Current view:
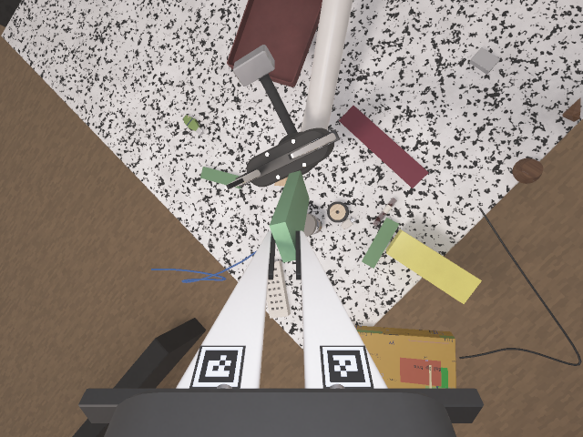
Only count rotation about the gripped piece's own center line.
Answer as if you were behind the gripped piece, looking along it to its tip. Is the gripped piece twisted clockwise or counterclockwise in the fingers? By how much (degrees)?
18 deg counterclockwise
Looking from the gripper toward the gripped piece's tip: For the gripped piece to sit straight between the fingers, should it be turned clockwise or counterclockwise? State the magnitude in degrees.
18 deg clockwise
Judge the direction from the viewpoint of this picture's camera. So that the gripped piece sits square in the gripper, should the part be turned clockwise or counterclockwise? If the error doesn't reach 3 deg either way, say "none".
Clockwise
